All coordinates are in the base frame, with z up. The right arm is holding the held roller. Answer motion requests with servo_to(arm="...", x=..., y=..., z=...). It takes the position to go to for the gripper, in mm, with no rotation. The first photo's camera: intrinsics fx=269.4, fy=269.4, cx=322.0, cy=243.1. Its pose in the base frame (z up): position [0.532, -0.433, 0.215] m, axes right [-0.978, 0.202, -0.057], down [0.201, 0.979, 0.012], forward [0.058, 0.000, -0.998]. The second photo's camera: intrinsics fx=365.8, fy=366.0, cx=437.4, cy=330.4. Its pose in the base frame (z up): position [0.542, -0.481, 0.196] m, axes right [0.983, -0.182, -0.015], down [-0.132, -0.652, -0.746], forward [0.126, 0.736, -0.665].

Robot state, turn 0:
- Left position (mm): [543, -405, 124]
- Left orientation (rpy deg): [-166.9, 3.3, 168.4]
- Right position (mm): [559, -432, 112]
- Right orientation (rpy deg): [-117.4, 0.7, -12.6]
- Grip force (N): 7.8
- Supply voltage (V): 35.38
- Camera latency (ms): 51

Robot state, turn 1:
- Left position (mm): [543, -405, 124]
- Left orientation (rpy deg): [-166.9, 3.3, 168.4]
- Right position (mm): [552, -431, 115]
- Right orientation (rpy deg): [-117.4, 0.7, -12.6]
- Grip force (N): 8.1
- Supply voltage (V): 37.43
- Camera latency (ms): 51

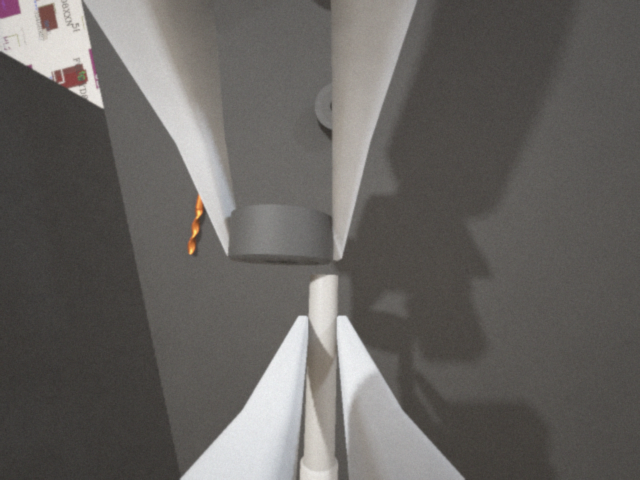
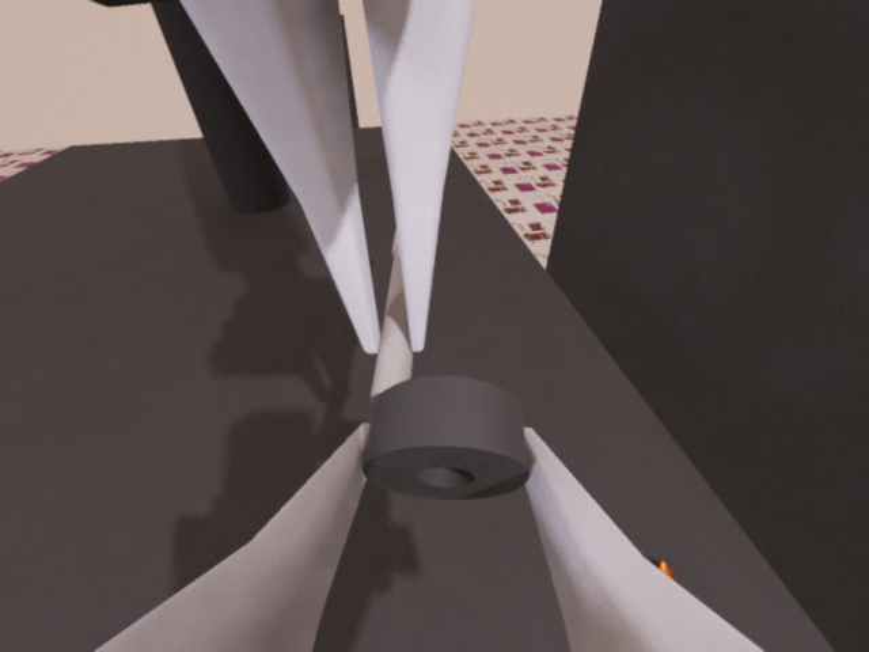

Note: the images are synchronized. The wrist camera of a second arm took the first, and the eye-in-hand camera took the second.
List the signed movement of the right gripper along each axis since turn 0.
[-7, 1, 3]
